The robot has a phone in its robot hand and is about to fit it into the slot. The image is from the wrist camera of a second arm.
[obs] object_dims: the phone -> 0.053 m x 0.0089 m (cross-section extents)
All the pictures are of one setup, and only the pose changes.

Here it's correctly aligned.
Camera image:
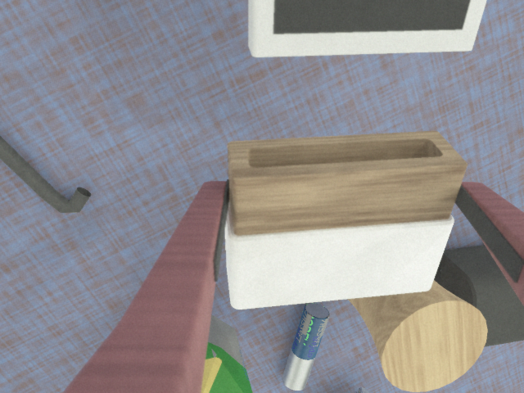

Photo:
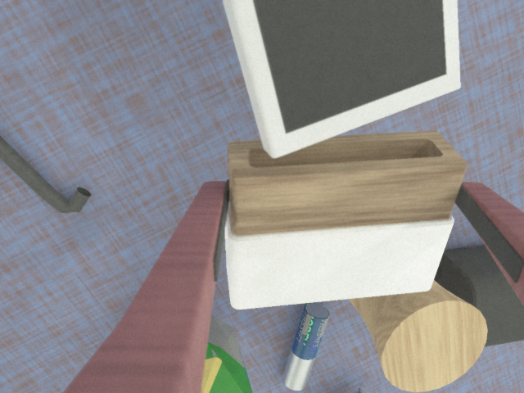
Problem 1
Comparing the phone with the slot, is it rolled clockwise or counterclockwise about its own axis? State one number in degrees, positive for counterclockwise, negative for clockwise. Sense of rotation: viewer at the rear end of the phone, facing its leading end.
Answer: 10.6
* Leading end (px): [362, 117]
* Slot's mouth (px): [344, 152]
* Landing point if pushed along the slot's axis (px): [355, 156]
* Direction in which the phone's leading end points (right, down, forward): [0.25, 0.84, 0.49]

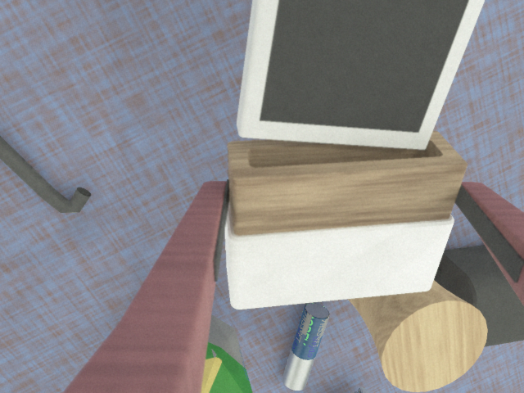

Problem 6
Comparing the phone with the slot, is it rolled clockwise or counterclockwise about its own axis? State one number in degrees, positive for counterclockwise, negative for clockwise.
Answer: 0.0
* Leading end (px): [332, 136]
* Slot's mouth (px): [344, 152]
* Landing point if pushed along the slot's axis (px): [331, 147]
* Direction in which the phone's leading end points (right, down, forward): [-0.15, 0.81, 0.56]
